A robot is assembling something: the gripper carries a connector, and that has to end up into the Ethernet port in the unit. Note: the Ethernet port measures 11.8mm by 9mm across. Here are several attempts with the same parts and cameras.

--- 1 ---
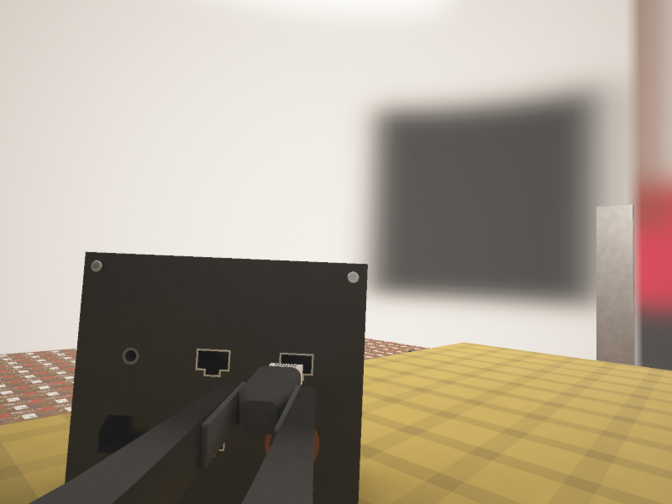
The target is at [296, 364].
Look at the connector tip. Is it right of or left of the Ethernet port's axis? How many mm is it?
Left, 2.4 mm
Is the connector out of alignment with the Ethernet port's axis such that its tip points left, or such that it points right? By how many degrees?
Right, 2°
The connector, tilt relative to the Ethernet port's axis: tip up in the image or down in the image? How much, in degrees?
Up, 4°
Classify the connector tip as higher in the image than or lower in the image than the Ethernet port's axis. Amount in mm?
Lower, 1.4 mm
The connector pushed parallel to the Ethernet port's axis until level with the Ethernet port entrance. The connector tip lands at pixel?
[290, 367]

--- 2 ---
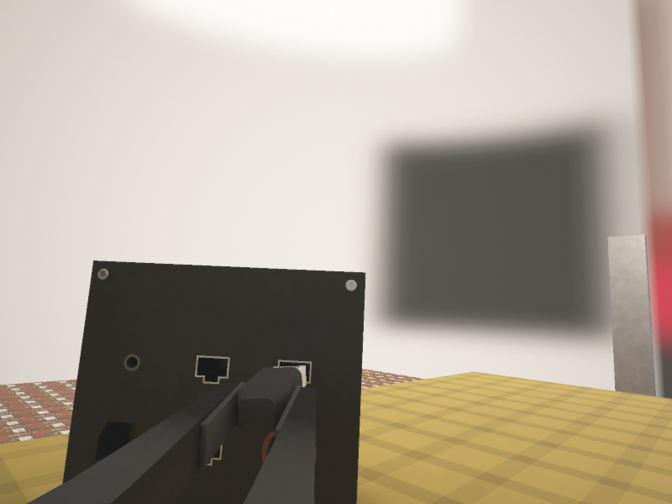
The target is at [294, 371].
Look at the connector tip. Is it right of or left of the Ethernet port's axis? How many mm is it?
0.0 mm
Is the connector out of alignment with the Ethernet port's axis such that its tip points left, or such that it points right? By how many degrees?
Right, 3°
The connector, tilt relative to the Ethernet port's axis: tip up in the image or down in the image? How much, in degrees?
Up, 6°
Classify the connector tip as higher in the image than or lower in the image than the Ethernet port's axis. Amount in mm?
0.0 mm
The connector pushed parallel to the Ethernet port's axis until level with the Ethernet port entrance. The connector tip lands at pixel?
[294, 371]

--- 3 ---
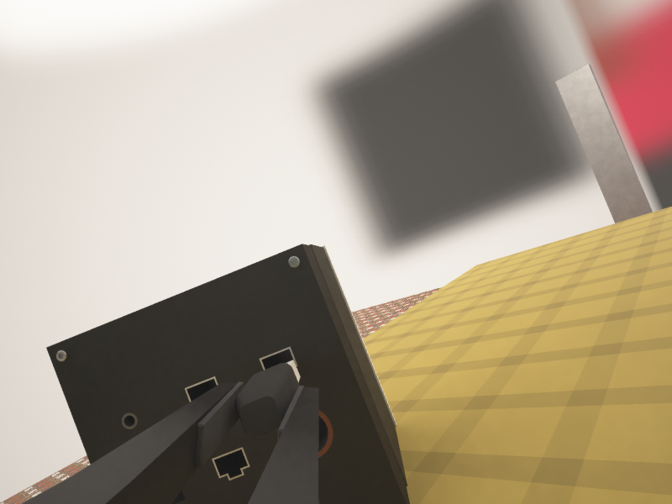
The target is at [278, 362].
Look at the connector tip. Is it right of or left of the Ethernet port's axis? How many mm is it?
Right, 3.6 mm
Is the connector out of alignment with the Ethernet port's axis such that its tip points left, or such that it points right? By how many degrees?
Left, 3°
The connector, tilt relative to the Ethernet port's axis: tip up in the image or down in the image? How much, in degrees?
Down, 1°
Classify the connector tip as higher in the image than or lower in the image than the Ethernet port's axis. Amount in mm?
Lower, 1.3 mm
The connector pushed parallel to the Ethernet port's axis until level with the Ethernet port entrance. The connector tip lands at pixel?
[287, 365]

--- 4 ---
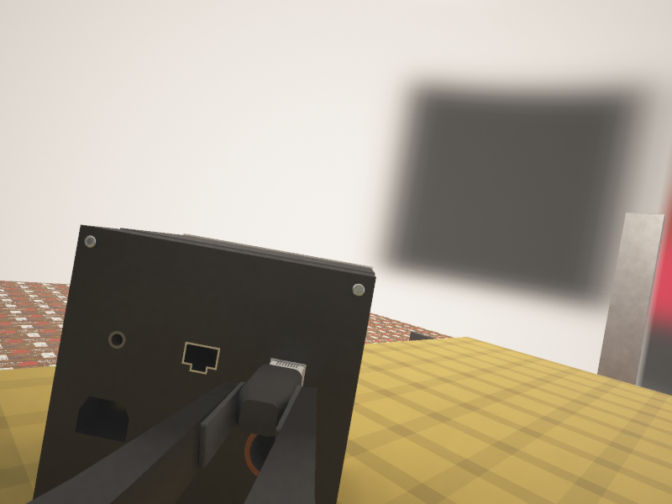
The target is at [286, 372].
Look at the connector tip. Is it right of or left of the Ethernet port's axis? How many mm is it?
0.0 mm
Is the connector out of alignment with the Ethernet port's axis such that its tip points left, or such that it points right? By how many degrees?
0°
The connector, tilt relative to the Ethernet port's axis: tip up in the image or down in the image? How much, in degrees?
0°
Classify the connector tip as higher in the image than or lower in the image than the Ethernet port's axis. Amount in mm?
Higher, 0.1 mm
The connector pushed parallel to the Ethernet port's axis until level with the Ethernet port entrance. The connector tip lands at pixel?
[286, 372]

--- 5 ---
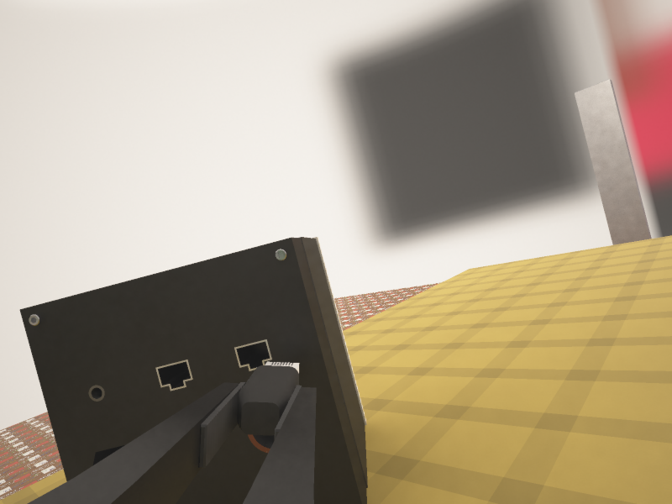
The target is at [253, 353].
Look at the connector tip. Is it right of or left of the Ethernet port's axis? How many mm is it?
Right, 13.2 mm
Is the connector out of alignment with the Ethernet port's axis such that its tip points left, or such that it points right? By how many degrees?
Left, 2°
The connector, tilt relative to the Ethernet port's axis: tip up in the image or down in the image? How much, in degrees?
Down, 1°
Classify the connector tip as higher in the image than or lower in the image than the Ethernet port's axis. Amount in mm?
Lower, 3.8 mm
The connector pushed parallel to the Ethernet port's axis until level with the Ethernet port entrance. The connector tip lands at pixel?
[287, 363]
